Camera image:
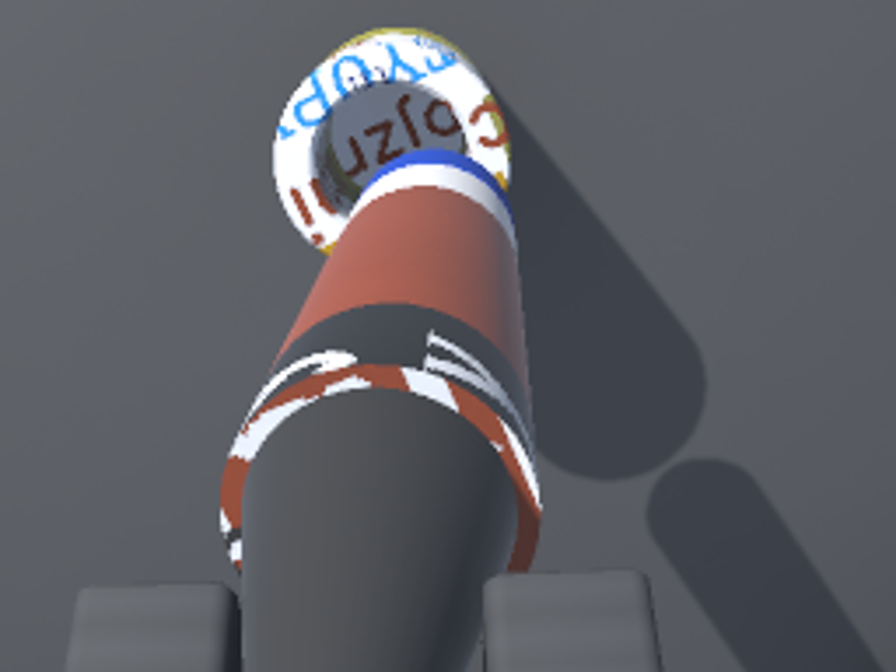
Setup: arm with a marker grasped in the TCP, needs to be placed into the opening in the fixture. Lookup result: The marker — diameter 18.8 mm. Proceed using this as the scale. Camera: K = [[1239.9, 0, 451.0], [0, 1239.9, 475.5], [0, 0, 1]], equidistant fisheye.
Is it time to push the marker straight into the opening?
Not yet. Tilt the marker's back end 3° to the right, pivoting on its leading end. Shift the marker 5.2 mm to the left and 6.0 mm toward the top of the picture. Then push it straight in.
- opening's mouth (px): (392, 161)
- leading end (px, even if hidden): (434, 225)
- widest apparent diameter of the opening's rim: 155 px
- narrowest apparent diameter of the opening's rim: 151 px
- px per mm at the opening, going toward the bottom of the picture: 7.8
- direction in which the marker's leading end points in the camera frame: [0.03, -0.40, 0.92]
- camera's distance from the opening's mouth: 15.8 cm
